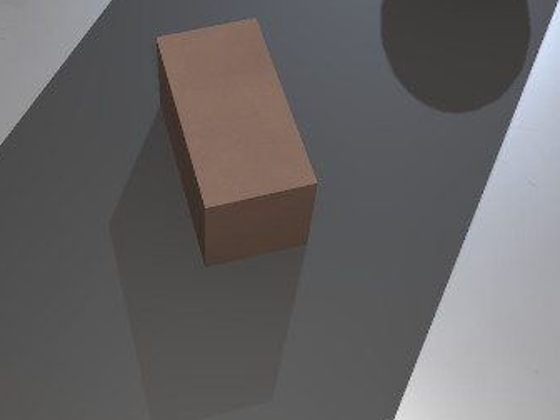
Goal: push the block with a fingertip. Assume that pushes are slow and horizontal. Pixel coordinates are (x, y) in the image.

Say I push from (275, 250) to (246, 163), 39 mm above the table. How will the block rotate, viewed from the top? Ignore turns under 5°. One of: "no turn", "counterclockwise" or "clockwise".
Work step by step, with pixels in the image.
In the image, it goes mostly up.
The center of mass is at (231, 139). Projected to the push's height, it's at (231, 121).
The push's line passes through the center of mass.
Pushing up, through the center of mass, slides it with almost no turn.
Answer: no turn
